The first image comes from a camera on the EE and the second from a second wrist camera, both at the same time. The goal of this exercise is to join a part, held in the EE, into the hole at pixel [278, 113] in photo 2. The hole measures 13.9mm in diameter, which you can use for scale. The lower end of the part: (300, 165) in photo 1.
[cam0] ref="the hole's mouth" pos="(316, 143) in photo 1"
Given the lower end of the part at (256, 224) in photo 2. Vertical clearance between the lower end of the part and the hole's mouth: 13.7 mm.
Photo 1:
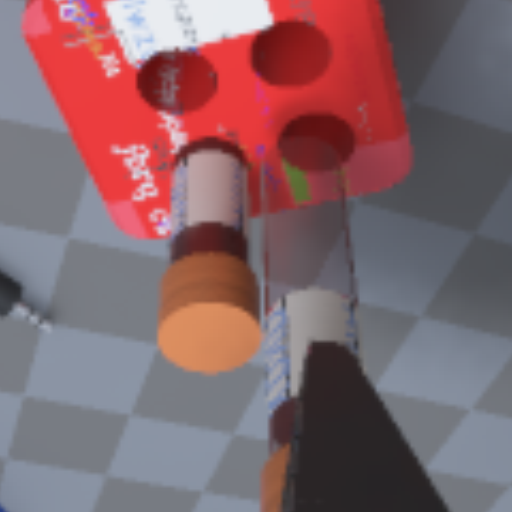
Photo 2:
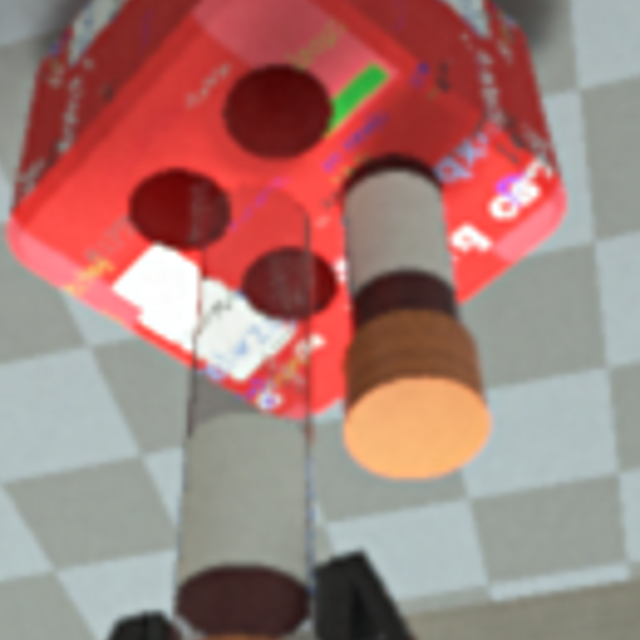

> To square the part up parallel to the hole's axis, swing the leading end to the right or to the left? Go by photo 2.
Left
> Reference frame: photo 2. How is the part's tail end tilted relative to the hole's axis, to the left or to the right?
Left
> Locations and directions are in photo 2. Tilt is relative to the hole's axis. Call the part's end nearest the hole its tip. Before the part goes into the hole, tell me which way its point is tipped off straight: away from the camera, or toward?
Toward
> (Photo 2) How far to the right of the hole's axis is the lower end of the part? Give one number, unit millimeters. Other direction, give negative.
-2.9
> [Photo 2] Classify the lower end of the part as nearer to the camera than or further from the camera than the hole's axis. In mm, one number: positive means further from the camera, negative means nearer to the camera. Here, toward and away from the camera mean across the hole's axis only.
6.3
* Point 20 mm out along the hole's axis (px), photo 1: (324, 217)
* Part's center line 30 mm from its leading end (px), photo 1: (310, 288)
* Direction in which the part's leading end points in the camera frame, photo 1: [-0.04, -0.79, 0.61]
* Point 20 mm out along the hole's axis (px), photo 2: (280, 213)
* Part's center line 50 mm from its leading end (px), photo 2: (245, 555)
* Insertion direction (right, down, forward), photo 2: [0.00, -0.75, 0.66]
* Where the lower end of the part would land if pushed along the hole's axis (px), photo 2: (255, 157)
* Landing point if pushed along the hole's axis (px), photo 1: (296, 117)
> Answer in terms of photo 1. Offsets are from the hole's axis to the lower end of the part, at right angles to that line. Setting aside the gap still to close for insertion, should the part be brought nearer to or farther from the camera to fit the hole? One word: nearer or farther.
farther
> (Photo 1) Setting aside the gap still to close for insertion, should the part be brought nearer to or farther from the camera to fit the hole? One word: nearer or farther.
farther
